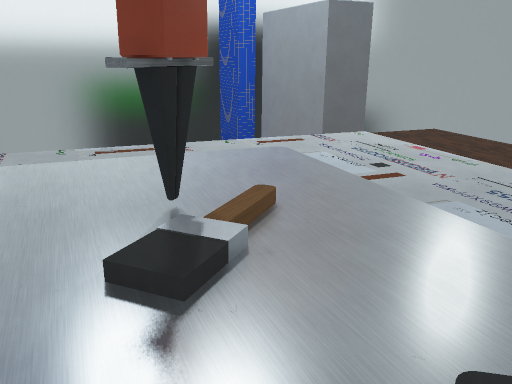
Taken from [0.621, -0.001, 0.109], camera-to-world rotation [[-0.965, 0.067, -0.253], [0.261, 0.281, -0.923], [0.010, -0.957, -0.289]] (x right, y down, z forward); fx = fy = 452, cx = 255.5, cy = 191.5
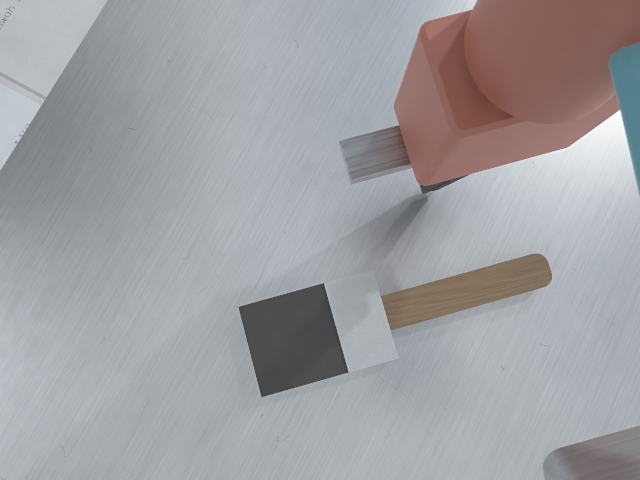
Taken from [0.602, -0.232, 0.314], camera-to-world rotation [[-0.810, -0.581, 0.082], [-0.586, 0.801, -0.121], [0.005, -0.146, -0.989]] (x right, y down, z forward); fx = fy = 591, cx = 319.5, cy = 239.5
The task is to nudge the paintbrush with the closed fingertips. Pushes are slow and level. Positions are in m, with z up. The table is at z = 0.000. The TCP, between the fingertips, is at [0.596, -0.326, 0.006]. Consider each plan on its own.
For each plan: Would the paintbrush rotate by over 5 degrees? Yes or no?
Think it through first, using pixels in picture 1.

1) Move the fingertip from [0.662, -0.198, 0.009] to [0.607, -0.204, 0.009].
Center of mass: [209, 232]
Path: [49, 288] to [173, 269]
Looking along the push, its line passes 0.046 m right of the center of mass.
Pushing on the right turns it counterclockwise.
Answer: Yes

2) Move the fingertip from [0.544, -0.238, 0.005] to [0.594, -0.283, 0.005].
Center of mass: [209, 232]
Path: [276, 238] to [182, 220]
Looking along the push, its line passes 0.014 m right of the center of mass.
Pushing on the right turns it counterclockwise.
Answer: Yes

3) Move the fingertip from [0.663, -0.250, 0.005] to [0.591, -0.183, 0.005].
Center of mass: [209, 232]
Path: [63, 250] to [213, 293]
Looking along the push, its line passes 0.058 m right of the center of mass.
Pushing on the right turns it counterclockwise.
Answer: Yes

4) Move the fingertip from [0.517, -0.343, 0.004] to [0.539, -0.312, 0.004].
Center of mass: [209, 232]
Path: [268, 188] to [252, 201]
Looking along the push, its line passes 0.001 m left of the center of mass.
That leaves almost no lever to turn it.
Answer: No

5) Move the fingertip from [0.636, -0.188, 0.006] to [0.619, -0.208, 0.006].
Center of mass: [209, 232]
Path: [110, 298] to [148, 273]
The line of the push goes through the center of mass.
That leaves almost no lever to turn it.
Answer: No
